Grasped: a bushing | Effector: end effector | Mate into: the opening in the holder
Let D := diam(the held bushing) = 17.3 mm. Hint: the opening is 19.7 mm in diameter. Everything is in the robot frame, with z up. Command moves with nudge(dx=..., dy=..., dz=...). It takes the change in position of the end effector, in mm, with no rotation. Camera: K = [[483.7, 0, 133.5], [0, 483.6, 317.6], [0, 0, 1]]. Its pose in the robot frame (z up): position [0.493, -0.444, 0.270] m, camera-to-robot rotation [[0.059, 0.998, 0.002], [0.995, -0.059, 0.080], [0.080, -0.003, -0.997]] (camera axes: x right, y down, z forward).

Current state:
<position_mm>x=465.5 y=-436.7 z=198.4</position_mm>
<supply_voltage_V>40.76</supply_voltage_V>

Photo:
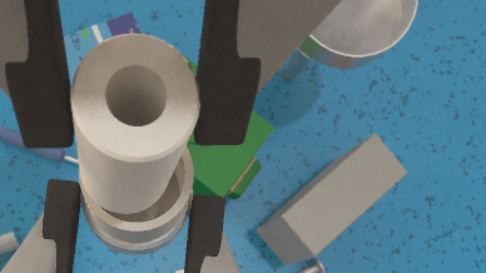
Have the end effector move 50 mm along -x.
nudge(dx=-50.0, dy=0.0, dz=0.0)

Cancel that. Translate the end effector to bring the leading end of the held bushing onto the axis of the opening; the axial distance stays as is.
nudge(dx=-0.4, dy=2.2, dz=0.2)
